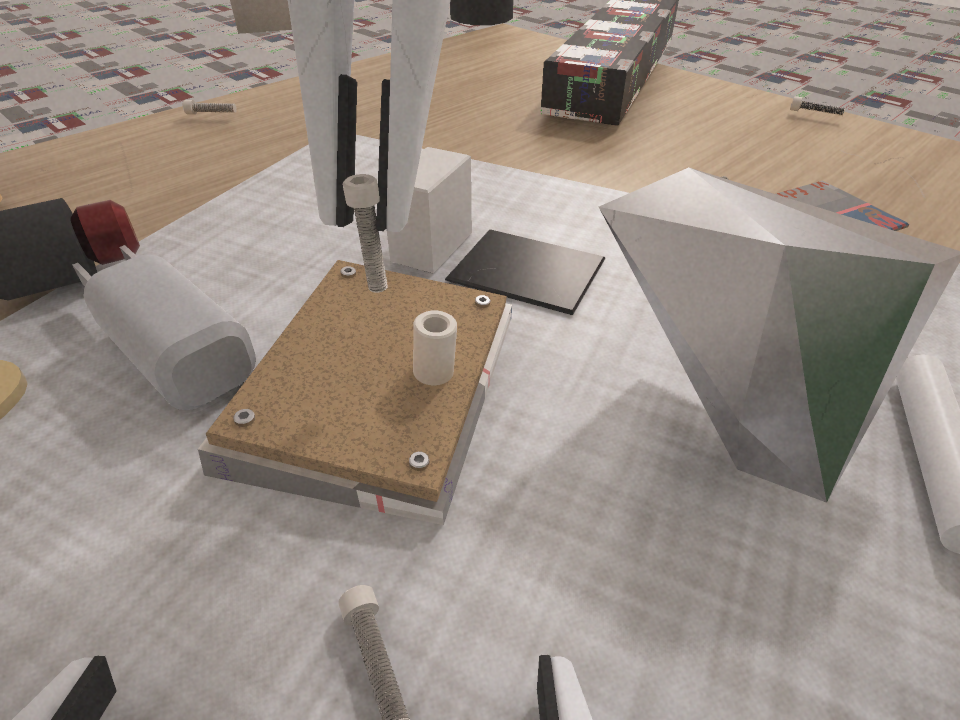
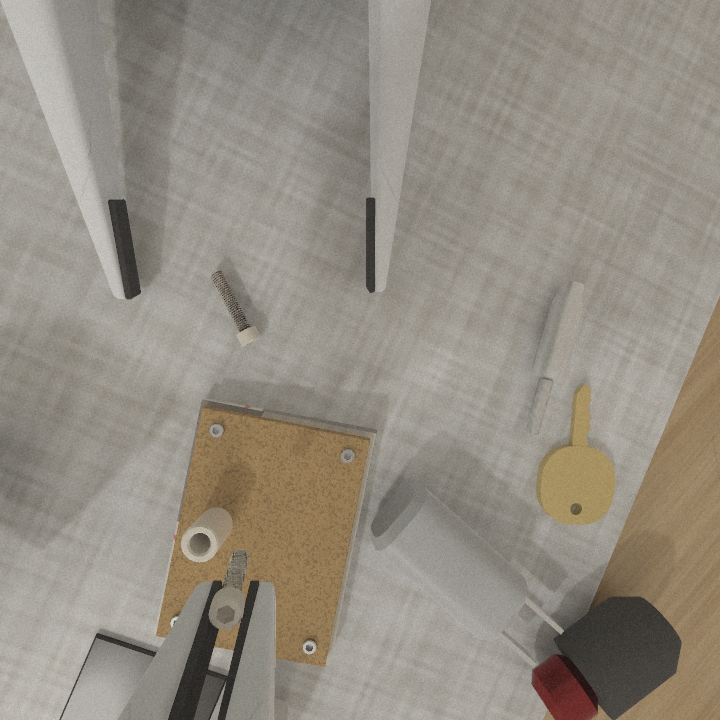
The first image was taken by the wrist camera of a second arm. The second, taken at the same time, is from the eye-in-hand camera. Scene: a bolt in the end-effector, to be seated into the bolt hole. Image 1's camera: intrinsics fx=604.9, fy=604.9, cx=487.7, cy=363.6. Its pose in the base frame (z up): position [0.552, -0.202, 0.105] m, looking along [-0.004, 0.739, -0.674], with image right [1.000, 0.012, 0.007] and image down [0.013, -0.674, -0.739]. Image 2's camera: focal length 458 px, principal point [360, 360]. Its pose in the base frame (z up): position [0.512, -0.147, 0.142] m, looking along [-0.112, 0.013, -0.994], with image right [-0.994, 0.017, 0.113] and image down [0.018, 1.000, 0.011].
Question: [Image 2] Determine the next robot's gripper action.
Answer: Swing the bolt's tail end 7° to the left and 2° toward the top of the picture, pivoting on its tip. Move the bolt 12.0 mm to the left. Then slide it straight in.
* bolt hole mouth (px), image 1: [435, 323]
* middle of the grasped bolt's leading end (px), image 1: [378, 287]
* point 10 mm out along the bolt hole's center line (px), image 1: [437, 285]
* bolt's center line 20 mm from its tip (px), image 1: [362, 196]
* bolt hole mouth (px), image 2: [199, 544]
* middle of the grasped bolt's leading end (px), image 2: [240, 556]
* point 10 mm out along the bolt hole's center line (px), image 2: [185, 561]
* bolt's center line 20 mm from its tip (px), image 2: [228, 605]
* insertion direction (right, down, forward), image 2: [-0.03, 0.01, 1.00]
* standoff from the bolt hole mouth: 8.1 mm
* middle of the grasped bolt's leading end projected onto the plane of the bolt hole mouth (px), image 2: [247, 543]
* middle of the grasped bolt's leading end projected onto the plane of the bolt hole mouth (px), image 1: [379, 318]
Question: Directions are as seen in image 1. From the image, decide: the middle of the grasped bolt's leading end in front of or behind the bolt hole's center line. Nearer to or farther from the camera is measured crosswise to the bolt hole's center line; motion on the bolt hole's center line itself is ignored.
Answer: behind
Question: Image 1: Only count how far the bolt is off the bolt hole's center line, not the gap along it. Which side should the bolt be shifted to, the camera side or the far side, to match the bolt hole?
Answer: The camera side, 1.4 mm.
